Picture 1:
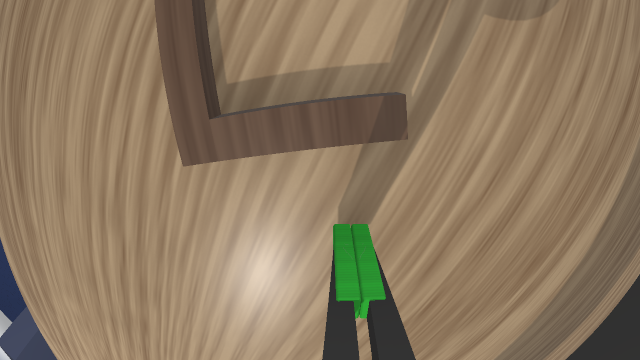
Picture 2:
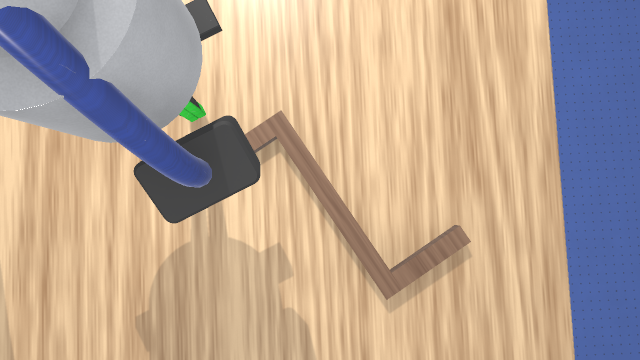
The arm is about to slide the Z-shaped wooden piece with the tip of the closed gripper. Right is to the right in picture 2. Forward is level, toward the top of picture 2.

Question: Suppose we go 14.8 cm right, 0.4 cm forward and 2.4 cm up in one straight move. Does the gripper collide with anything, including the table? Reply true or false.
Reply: false
